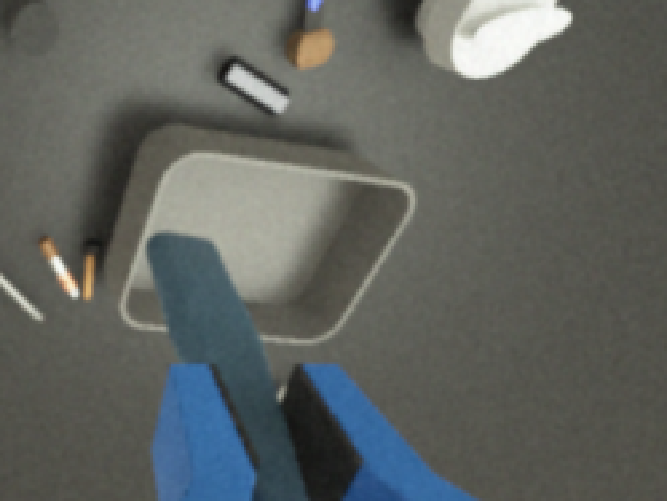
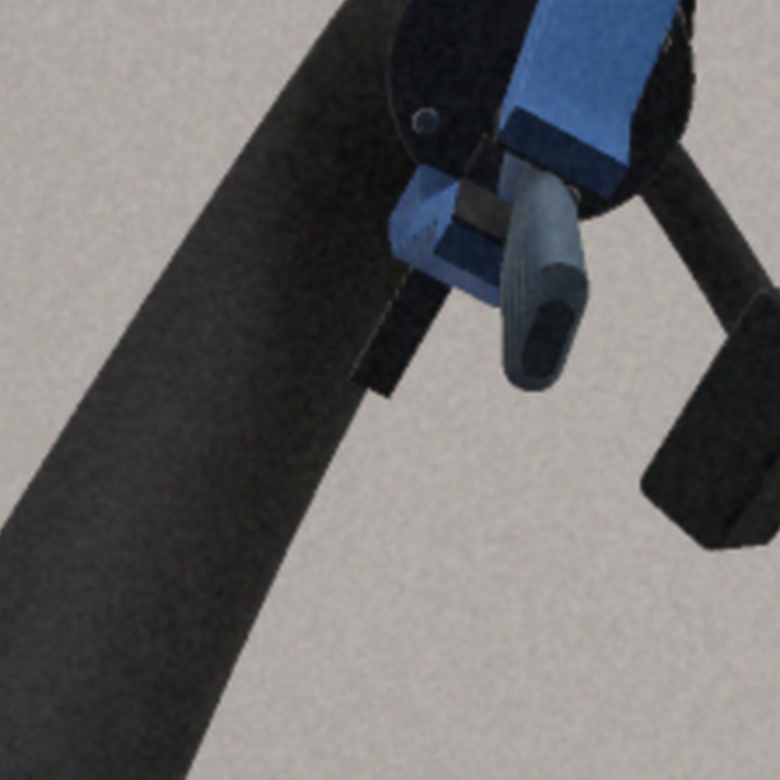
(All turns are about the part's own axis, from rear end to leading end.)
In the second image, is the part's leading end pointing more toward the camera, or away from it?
toward
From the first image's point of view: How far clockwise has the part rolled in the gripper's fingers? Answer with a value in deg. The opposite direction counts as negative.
10
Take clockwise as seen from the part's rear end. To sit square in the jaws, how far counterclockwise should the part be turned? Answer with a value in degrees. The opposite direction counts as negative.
10
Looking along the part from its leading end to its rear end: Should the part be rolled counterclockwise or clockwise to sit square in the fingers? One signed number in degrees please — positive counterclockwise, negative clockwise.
-10
